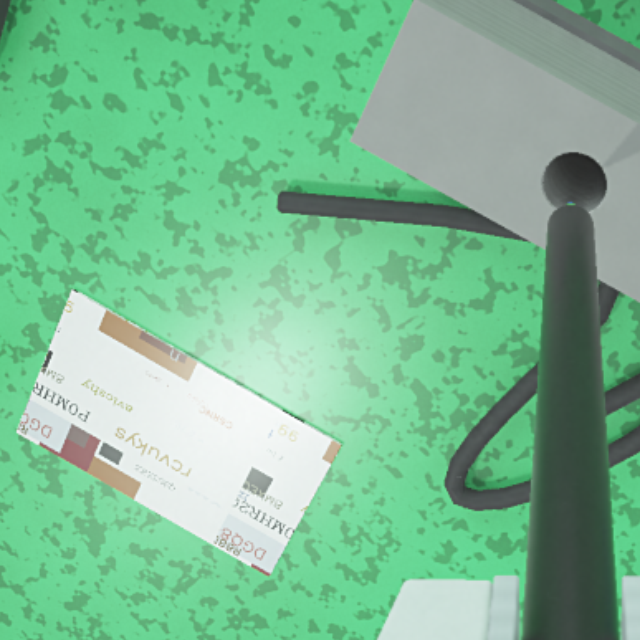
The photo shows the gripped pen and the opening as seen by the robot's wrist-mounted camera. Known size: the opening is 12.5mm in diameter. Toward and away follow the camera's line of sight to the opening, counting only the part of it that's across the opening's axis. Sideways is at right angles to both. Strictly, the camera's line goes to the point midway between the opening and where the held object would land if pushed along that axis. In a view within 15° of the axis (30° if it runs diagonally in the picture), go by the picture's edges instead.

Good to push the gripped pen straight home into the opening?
Not yet. Tilt the gripped pen's rear end 8.2° to the left and 4.5° further from the camera, pivoting on its leading end. Then slide it straight in.
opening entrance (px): (574, 184)
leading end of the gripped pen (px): (570, 203)
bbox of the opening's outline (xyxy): [542, 152, 606, 214]
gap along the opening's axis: 7.4 mm
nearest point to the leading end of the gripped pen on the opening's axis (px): (568, 195)
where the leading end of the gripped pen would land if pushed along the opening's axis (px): (576, 192)
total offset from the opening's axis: 1.6 mm
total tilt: 9.3°
